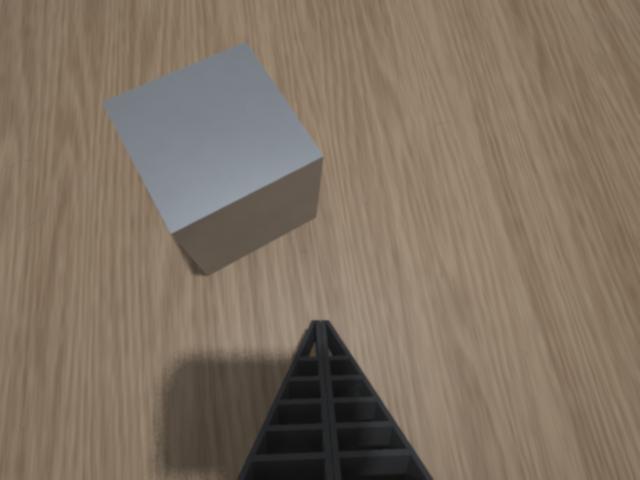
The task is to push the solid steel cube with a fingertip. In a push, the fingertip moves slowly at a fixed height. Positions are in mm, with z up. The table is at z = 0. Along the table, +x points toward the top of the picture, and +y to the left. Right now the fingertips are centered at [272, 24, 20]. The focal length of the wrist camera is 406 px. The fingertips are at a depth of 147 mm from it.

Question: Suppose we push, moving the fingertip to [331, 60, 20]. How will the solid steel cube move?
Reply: It slides along with almost no turn.

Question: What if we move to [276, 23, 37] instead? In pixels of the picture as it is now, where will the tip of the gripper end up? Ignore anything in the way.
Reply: [327, 311]

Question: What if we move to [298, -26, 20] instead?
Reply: [448, 262]
